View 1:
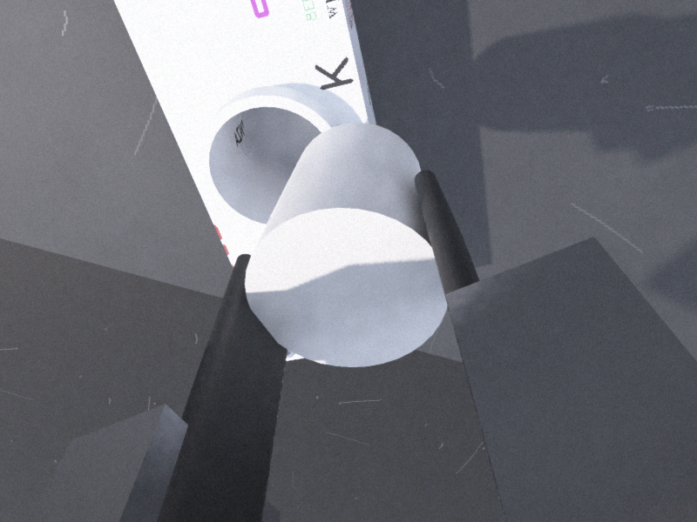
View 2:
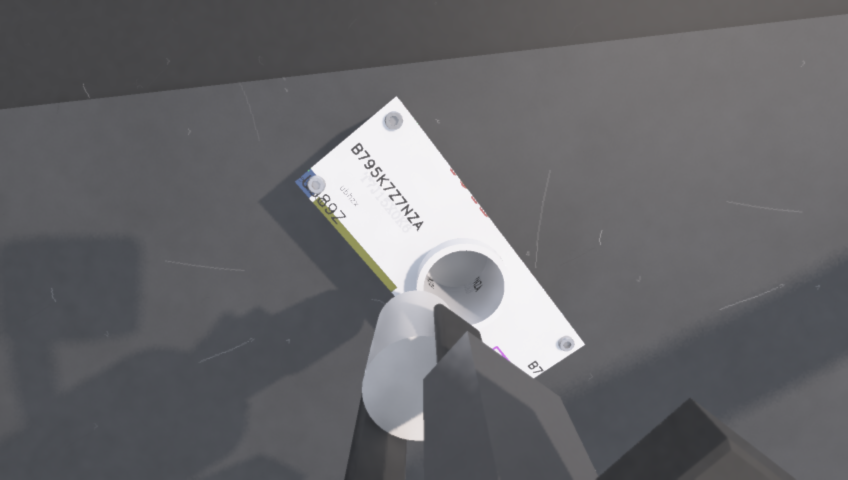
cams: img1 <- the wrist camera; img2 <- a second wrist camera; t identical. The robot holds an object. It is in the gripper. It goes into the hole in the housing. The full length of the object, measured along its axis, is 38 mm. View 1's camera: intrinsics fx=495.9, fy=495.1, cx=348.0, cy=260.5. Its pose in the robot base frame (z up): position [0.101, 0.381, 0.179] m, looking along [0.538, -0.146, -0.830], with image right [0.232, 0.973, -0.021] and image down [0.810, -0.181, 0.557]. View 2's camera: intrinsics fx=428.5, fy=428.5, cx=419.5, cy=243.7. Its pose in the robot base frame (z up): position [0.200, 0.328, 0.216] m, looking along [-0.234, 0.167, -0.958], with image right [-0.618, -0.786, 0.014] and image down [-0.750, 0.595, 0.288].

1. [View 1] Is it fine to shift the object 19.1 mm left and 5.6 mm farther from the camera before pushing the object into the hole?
No. Tilt the object's back end 2 deg right and 2 deg closer to the camera, pivoting on its leading end. Then make that move, and slide it straight in.
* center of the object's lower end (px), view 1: x=358, y=183
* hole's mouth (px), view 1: x=272, y=170
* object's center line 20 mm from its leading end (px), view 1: x=352, y=234
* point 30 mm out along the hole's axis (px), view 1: x=248, y=237
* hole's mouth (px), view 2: x=464, y=289
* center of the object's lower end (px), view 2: x=416, y=327
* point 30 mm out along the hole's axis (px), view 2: x=475, y=328
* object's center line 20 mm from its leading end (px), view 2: x=418, y=356
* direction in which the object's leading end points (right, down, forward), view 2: [-0.04, -0.25, 0.97]
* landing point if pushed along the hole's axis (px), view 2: x=415, y=313
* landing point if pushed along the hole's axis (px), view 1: x=358, y=164
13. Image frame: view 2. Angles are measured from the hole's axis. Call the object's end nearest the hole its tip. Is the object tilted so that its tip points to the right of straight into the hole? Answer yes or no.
no
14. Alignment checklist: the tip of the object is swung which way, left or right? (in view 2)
left
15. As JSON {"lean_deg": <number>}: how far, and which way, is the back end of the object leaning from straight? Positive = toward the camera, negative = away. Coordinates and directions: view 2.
{"lean_deg": 2}
